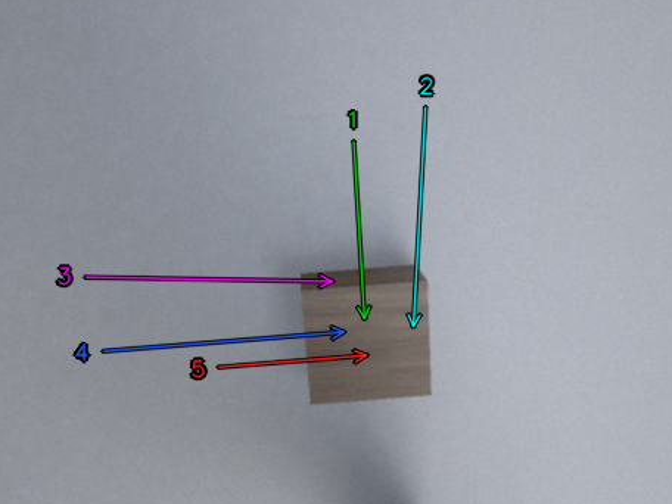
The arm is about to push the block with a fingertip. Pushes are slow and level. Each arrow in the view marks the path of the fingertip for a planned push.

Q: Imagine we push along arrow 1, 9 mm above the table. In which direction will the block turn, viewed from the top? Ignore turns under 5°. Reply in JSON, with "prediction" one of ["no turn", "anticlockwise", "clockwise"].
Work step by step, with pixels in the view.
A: The push goes from (353, 141) to (364, 318).
In the view, it goes mostly down.
The center of mass is at (364, 332). Projected to the push's height, it's at (365, 336).
The push's line passes through the center of mass.
Pushing down, through the center of mass, slides it with almost no turn.
Answer: {"prediction": "no turn"}
